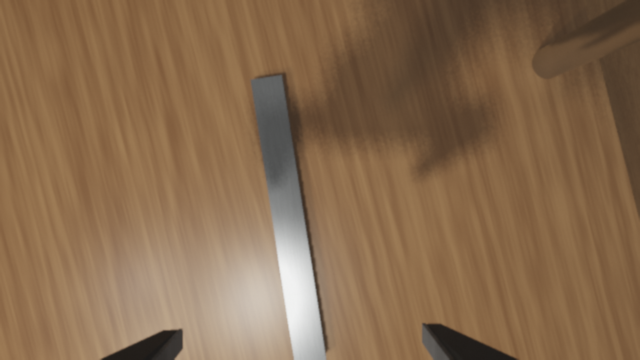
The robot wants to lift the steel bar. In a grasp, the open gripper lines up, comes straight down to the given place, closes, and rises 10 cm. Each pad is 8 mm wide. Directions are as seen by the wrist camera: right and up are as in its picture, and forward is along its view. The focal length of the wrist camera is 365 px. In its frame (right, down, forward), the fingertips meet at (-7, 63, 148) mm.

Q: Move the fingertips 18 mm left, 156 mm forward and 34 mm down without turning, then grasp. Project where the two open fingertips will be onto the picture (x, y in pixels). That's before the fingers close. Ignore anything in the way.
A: (232, 297) and (348, 294)

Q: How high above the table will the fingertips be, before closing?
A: 8 mm

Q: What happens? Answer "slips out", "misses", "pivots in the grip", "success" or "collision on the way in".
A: pivots in the grip

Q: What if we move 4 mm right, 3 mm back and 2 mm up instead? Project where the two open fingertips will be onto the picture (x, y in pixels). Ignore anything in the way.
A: (190, 336) and (433, 331)

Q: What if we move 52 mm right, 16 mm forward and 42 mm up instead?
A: (312, 230) and (526, 226)
